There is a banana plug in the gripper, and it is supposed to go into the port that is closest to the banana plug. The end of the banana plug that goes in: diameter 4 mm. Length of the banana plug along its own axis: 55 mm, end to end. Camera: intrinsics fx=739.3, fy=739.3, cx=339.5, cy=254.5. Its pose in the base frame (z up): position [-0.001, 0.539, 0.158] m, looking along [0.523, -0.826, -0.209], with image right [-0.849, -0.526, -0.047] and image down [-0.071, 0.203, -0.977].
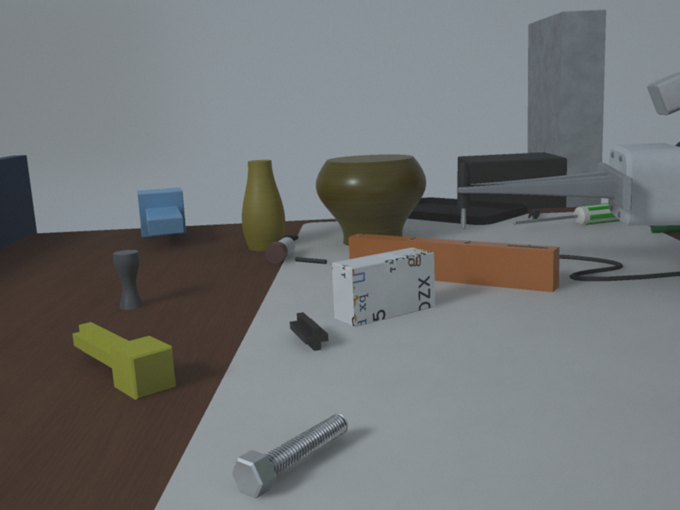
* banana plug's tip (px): (463, 229)
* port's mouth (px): (467, 242)
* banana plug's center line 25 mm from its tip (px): (463, 199)
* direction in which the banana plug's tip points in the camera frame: [0.02, 0.98, 0.18]
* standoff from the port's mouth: 11.5 mm
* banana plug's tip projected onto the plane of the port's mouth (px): (463, 242)
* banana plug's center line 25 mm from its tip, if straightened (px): (462, 199)
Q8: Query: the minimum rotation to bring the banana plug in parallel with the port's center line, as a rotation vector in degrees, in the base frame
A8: [-2, 0, 0]
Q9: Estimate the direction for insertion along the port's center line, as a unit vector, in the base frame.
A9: [0.00, 0.00, -1.00]
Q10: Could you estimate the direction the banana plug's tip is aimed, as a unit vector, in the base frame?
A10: [0.01, 0.04, -1.00]
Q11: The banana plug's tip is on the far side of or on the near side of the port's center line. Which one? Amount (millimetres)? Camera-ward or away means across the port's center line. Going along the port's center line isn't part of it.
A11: Unclear from this view: probably between 13.0 mm to the near side and 5.0 mm to the far side. I'd look again from closer, or from another side.
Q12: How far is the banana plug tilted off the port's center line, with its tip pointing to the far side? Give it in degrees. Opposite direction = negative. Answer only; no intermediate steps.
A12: -2
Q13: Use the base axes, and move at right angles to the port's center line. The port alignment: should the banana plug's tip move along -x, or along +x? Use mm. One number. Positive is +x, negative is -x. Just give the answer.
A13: -3.3
